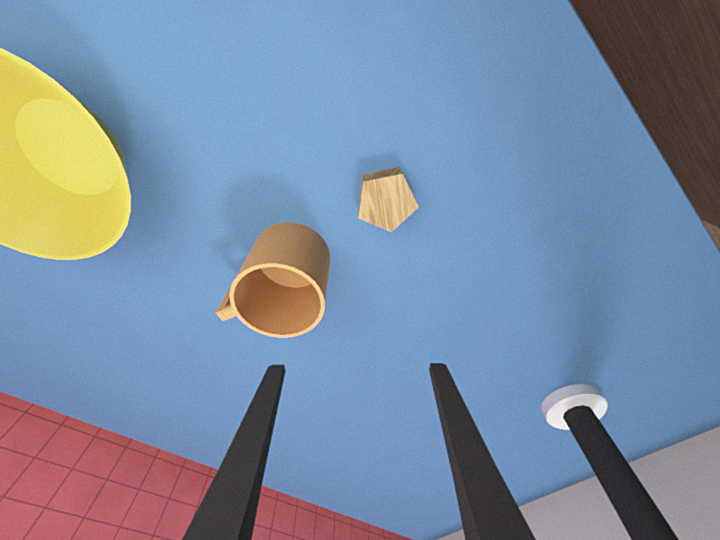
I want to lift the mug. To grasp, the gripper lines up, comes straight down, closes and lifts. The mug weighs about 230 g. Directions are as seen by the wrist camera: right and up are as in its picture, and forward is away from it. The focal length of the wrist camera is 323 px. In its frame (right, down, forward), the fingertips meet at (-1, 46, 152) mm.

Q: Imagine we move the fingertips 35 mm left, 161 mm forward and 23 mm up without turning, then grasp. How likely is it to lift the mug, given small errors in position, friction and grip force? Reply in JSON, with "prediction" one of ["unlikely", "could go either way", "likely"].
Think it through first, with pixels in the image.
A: Open fingertips: (287, 293) and (358, 293)
Their height above the table: 64 mm
Way in: clear.
The fingers overlap it by 19 mm from their tips.
Width at the pads: 3 mm
Once gripped, the pads press on it head-on.
Weight: about 230 g
Center of mass: (282, 275), 46 mm horizontally from the middle of where it's gripped
The pads can hold that.
Answer: {"prediction": "likely"}

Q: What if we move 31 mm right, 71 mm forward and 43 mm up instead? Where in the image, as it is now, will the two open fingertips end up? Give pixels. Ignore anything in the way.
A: (354, 274) and (452, 274)

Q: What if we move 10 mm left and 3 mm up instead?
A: (263, 362) and (408, 360)
